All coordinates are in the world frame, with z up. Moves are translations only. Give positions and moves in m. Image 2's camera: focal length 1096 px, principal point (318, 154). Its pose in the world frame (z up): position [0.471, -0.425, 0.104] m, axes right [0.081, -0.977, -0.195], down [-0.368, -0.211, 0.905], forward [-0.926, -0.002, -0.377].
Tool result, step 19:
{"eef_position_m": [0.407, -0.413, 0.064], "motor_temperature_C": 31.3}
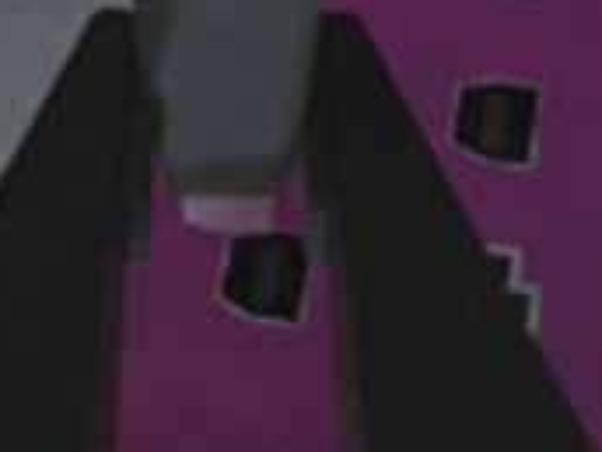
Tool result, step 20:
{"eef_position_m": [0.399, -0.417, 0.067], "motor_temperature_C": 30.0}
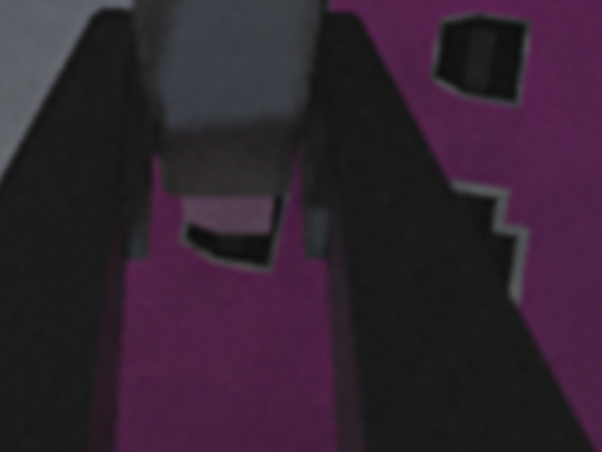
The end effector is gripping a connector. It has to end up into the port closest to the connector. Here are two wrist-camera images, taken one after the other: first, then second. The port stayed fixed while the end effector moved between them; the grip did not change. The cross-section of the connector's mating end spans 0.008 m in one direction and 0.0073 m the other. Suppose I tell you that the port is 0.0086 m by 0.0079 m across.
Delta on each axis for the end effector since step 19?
[-0.008, -0.004, 0.003]

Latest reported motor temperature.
30.0 C

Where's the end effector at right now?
[0.399, -0.417, 0.067]

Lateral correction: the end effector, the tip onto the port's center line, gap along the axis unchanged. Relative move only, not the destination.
[0.000, -0.001, 0.001]
